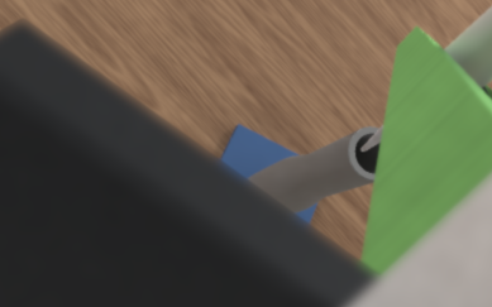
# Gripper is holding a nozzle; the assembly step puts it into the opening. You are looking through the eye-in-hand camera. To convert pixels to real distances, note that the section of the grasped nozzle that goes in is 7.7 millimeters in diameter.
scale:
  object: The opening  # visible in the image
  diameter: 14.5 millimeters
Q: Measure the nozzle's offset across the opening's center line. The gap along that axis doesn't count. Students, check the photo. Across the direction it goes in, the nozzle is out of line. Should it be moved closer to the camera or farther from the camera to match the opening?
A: Farther
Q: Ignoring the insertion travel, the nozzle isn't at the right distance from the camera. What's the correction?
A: Move it farther from the camera.
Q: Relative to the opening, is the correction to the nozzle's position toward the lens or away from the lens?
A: Away from the lens
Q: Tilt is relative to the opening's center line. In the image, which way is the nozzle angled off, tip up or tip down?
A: Tip down
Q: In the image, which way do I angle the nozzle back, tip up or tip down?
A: Tip up
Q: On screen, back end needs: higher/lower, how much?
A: Lower, 7.7°
